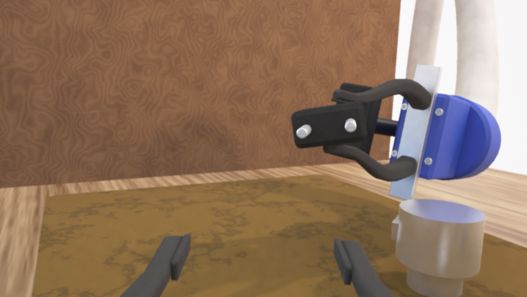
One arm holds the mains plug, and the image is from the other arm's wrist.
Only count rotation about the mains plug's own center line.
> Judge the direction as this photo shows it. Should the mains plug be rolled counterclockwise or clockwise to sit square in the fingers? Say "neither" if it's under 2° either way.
clockwise

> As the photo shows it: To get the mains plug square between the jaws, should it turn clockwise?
yes

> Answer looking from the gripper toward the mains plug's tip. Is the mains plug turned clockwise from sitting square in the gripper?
yes

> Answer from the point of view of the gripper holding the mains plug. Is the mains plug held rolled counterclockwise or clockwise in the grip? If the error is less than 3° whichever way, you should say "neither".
clockwise
